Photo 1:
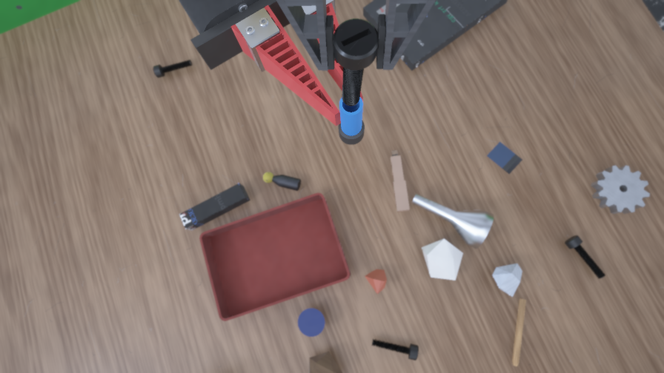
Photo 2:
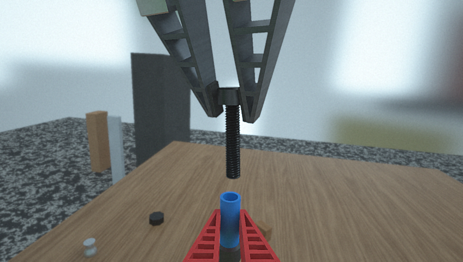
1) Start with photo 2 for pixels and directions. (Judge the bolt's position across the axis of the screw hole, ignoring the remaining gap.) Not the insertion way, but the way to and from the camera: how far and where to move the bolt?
2 mm closer to the camera

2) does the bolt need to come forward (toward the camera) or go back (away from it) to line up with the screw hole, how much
forward, 2 mm

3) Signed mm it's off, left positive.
-1 mm

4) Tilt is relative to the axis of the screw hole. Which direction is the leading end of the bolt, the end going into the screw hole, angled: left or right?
right

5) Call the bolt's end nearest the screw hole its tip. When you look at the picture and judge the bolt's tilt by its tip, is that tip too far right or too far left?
The tip is too far right.

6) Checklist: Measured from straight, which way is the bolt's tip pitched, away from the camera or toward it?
The tip is pitched 2° toward the camera.

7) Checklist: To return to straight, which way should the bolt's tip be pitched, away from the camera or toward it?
The tip should be pitched 2° away from the camera.

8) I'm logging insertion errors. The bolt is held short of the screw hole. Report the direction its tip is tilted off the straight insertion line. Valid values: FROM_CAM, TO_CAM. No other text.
TO_CAM
